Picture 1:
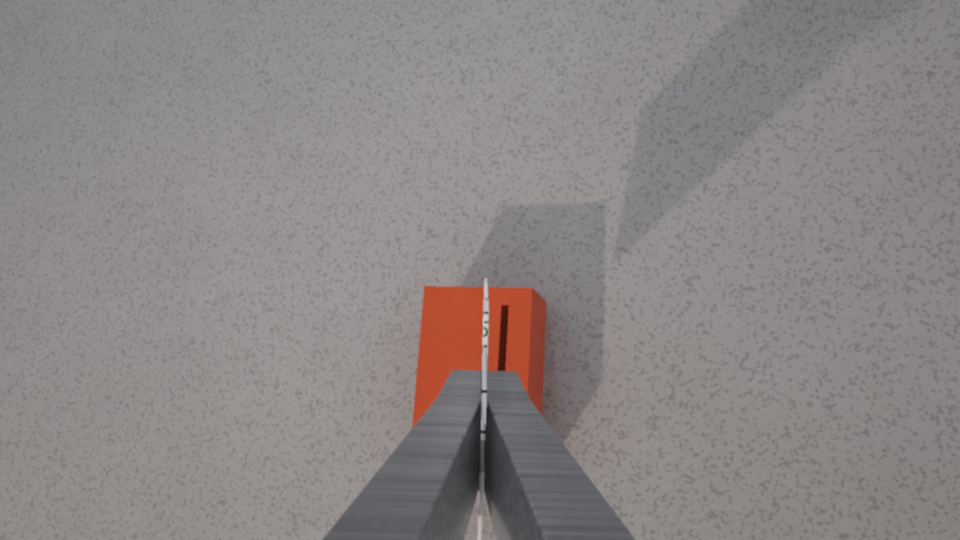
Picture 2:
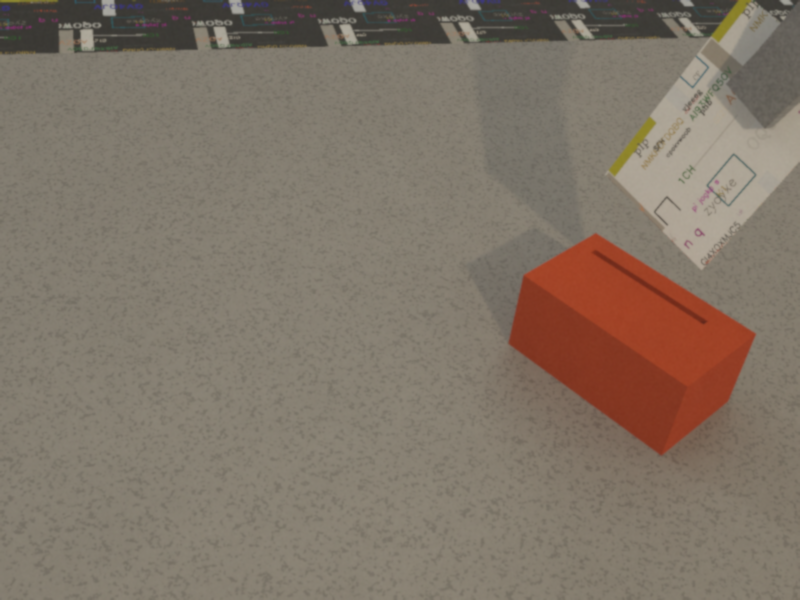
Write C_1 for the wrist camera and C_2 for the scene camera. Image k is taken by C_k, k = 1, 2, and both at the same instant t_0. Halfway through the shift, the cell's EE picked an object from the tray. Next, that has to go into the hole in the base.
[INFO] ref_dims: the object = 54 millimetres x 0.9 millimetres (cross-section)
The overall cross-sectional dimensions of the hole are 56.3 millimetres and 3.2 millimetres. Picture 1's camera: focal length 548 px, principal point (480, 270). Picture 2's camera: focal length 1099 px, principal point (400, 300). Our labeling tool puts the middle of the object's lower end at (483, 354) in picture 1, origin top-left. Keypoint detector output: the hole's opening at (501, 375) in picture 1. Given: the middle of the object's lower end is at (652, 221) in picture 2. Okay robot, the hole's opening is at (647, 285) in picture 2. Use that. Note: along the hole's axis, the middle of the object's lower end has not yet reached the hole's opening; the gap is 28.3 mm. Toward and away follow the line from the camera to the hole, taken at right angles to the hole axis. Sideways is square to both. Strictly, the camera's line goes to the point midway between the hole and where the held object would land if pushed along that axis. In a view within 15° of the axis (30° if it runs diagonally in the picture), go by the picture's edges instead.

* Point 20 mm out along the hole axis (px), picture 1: (488, 373)
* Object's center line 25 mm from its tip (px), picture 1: (483, 372)
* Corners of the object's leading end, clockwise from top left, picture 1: (484, 281), (486, 282), (482, 426), (480, 426)
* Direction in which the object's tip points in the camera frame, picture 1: [0.01, -0.06, 1.00]
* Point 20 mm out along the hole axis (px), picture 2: (660, 246)
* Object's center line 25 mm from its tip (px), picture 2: (692, 173)
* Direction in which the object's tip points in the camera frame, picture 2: [-0.46, 0.68, 0.57]
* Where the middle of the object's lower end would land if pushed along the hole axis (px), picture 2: (635, 277)
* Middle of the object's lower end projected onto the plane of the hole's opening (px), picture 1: (501, 359)

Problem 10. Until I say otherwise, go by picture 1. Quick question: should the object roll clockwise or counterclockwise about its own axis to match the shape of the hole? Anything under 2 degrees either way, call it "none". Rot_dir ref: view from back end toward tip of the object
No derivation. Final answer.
none

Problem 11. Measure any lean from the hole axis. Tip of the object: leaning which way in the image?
Left

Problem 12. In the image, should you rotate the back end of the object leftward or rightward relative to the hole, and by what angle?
Leftward, 14°

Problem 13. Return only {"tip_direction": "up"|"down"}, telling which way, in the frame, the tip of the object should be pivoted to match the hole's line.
{"tip_direction": "down"}

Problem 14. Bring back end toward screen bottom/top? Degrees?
Toward screen top, 16°

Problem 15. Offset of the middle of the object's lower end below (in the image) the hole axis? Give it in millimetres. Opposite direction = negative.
-6

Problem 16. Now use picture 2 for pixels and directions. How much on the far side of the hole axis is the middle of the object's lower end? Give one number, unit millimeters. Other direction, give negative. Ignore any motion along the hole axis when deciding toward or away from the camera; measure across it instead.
3

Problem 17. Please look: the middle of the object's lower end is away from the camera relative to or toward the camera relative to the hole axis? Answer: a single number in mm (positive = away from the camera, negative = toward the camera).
3

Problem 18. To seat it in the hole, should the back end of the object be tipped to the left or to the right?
left

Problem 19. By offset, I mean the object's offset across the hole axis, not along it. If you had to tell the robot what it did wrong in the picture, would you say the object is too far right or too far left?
I'd say it's too far left.
